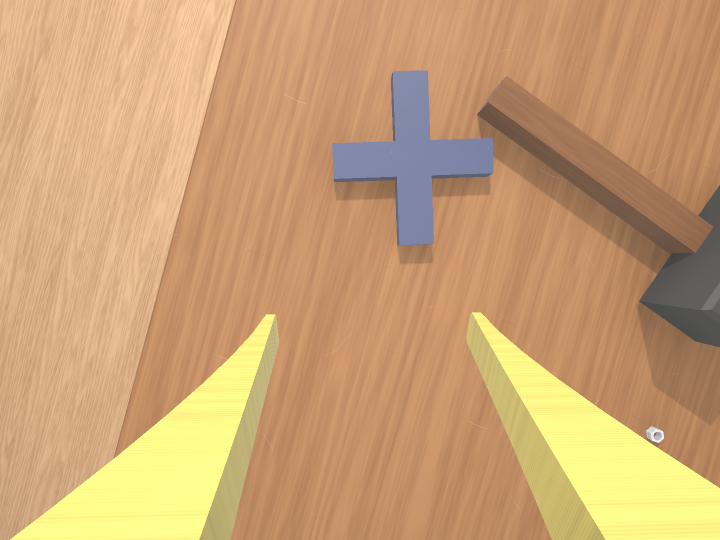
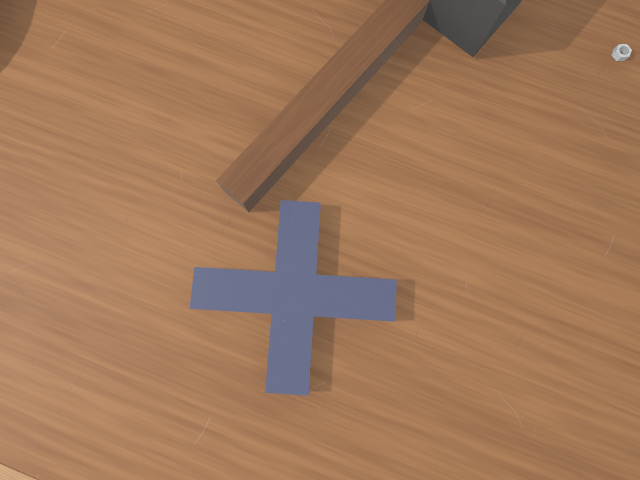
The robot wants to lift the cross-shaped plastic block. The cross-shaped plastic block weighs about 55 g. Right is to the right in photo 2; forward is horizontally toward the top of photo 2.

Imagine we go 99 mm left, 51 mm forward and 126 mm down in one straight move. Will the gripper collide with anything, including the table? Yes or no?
No
